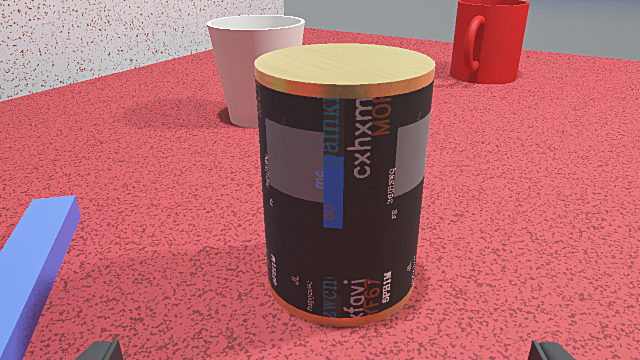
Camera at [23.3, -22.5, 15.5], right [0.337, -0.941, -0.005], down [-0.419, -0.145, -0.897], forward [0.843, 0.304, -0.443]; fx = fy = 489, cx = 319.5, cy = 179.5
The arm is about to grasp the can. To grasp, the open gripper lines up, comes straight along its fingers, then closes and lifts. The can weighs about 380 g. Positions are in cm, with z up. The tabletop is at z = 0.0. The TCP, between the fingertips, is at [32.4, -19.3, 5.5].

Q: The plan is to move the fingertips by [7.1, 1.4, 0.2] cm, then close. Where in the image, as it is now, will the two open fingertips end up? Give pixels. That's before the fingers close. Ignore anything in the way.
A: [213, 213] and [487, 213]

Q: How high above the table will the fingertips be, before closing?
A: 5.7 cm

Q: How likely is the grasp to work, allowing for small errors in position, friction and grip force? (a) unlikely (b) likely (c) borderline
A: a

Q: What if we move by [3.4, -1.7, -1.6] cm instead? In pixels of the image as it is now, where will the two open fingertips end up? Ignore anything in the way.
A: [243, 330] and [573, 330]

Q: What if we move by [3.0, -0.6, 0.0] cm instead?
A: [201, 291] and [546, 292]

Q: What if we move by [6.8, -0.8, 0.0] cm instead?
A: [260, 232] and [546, 232]

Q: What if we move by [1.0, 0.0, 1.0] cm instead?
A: [140, 303] and [533, 303]

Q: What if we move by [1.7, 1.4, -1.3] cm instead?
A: [130, 337] and [473, 337]
